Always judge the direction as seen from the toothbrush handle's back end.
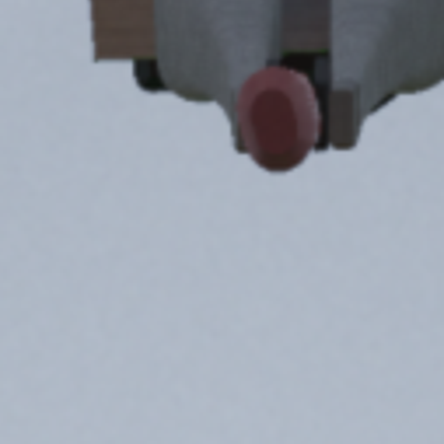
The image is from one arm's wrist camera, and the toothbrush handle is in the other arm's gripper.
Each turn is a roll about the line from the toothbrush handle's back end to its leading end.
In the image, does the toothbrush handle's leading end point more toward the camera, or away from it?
toward
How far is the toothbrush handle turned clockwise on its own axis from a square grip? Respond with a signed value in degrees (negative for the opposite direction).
16.5
